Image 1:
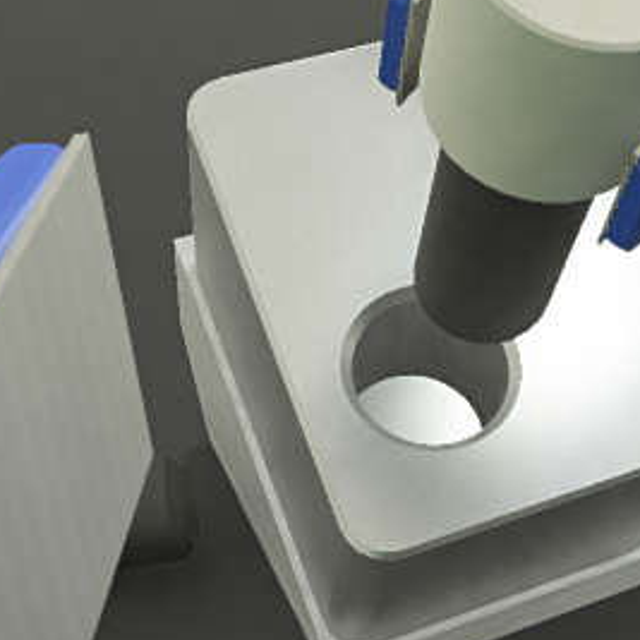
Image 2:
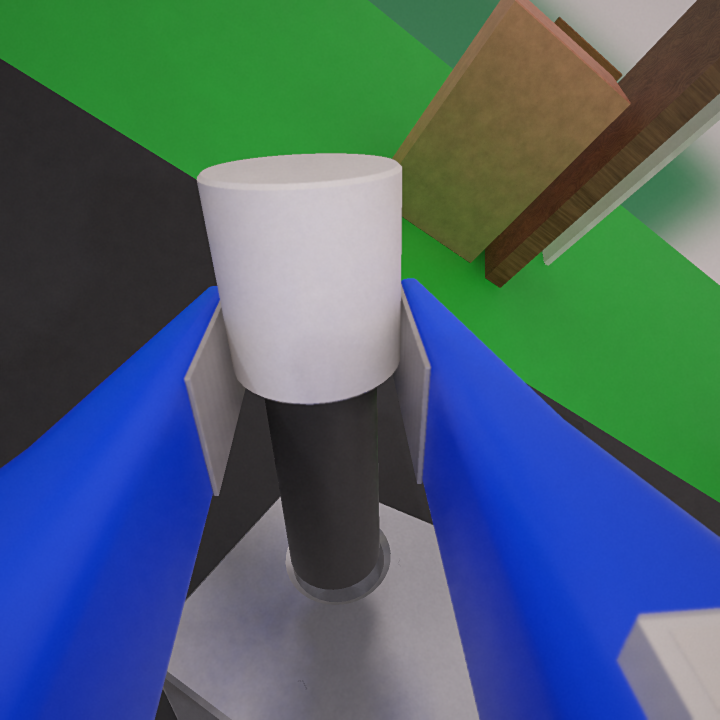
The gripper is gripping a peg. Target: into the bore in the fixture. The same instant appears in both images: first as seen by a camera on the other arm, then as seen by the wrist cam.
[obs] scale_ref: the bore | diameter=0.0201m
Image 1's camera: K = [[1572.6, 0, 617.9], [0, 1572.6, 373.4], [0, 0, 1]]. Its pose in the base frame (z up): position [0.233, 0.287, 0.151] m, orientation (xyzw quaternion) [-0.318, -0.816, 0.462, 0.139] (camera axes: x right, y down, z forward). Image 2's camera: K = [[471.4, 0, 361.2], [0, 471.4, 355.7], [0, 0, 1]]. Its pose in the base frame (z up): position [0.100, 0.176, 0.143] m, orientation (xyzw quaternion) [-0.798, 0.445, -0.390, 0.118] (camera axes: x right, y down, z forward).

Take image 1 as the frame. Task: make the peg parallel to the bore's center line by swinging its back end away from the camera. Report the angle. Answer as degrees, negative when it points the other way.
1
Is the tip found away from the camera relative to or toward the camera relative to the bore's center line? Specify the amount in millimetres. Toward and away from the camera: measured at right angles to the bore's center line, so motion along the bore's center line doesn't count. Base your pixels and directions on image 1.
7.3 mm away
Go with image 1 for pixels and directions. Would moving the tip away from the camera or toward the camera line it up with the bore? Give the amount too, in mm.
7.3 mm toward
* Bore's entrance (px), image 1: x=432, y=365
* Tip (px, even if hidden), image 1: x=481, y=286
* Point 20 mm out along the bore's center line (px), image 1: x=451, y=296
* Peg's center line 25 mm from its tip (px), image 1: x=512, y=188
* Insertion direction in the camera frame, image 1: [-0.21, 0.39, 0.89]
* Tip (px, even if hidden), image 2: x=335, y=555
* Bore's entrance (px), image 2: x=338, y=554
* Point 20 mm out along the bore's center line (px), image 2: x=334, y=489
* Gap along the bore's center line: 10.5 mm
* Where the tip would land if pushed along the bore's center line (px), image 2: x=338, y=588
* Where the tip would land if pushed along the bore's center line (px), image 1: x=470, y=322
